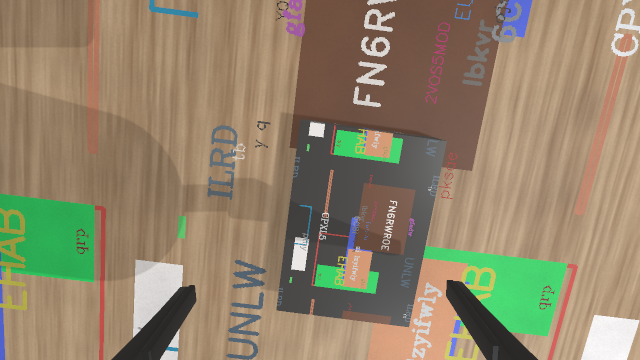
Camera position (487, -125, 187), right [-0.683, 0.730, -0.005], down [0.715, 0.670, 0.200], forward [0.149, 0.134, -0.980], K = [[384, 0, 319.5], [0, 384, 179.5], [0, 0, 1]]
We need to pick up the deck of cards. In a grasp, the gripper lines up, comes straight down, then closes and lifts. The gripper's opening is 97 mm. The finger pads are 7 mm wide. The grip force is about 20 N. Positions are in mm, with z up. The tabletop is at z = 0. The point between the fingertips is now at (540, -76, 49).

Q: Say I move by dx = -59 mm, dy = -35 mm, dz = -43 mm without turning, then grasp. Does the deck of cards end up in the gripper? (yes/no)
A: no
